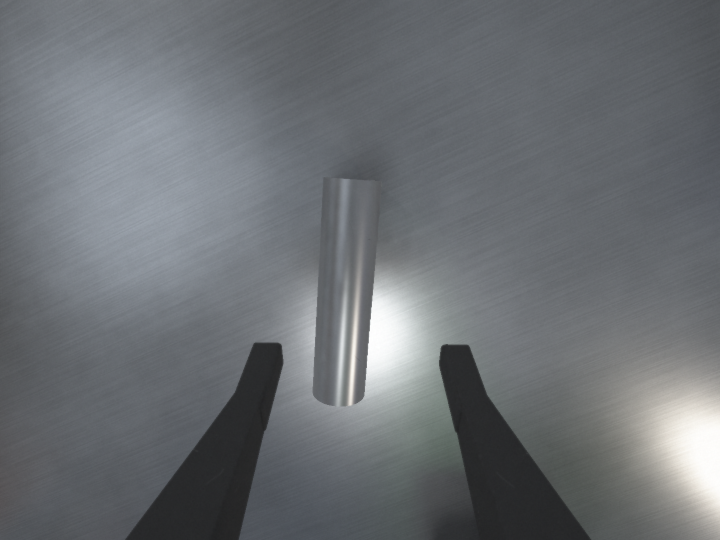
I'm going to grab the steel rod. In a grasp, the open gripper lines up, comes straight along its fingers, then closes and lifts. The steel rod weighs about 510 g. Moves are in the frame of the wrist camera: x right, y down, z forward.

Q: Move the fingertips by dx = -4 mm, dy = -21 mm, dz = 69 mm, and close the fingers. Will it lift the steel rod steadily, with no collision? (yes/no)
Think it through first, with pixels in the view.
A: Open fingertips: (300, 285) and (404, 286)
Their height above the table: 8 mm
Way in: clear.
The fingers overlap it by 21 mm from their tips.
Width at the pads: 27 mm
Once gripped, the pads press on it head-on.
Weight: about 510 g
Center of mass: (345, 292)
The pads can hold that.
Answer: yes

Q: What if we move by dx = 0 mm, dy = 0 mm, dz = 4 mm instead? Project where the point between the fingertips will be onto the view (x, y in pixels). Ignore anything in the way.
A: (361, 351)

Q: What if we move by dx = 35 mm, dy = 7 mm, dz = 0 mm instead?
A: (463, 375)

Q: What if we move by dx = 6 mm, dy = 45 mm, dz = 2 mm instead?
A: (377, 482)
